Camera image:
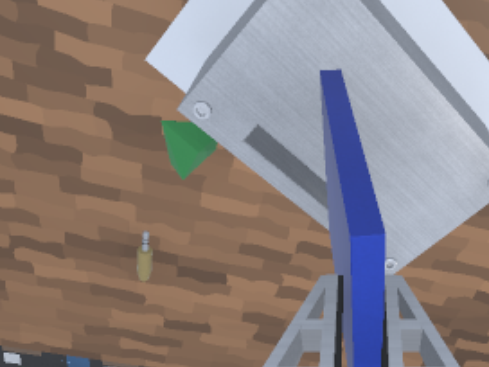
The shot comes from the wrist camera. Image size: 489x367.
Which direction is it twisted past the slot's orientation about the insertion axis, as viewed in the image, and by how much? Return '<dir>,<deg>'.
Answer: clockwise,43
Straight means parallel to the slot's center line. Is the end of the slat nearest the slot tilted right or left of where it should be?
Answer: left
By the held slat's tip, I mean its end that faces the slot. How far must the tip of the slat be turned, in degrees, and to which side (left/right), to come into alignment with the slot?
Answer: 4 degrees, right
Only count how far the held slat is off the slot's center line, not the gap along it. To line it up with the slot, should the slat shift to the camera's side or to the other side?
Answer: the other side
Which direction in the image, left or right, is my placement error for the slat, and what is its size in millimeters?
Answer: Right, 5.5 mm
